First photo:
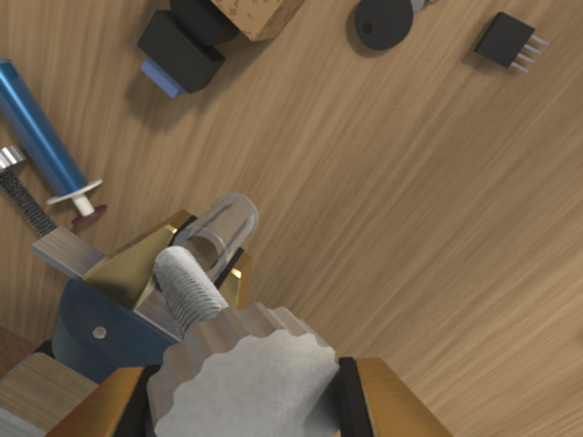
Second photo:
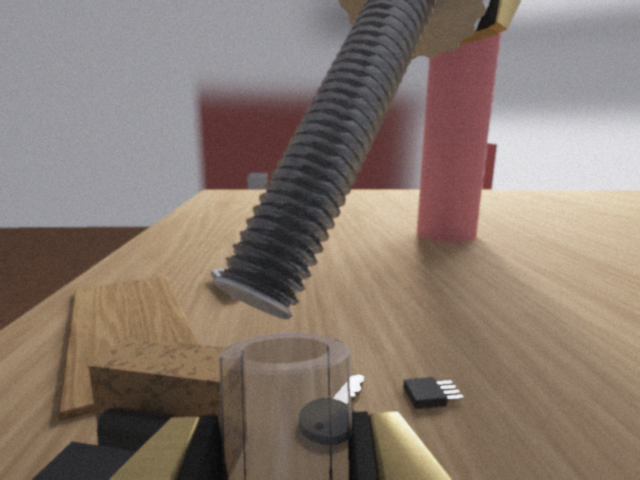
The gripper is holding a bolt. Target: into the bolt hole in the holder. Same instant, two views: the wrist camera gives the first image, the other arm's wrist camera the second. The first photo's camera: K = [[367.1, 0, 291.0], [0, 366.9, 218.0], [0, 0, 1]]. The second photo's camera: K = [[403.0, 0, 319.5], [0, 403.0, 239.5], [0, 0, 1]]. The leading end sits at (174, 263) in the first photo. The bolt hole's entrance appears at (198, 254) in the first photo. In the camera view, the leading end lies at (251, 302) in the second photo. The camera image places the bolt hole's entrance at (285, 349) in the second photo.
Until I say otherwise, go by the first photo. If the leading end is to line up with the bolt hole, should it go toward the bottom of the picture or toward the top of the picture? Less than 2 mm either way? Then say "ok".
ok

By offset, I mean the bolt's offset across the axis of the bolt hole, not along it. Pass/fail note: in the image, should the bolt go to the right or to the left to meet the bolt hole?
To the right

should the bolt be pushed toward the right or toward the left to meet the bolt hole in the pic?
toward the right

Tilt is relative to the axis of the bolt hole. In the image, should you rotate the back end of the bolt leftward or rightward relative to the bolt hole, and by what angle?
Leftward, 32°

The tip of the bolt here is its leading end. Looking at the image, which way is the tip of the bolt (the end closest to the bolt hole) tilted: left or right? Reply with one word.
left

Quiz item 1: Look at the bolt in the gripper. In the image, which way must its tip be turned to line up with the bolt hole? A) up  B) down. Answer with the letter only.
A

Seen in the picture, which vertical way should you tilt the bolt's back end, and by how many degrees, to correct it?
Down, 2°
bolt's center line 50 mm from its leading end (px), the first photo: (219, 348)
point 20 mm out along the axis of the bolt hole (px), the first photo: (173, 281)
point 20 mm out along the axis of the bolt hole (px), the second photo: (281, 210)
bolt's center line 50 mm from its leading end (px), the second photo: (383, 41)
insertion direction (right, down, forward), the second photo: [0.03, 1.00, 0.02]
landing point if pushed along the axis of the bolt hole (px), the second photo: (253, 356)
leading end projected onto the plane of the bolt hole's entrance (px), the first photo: (183, 255)
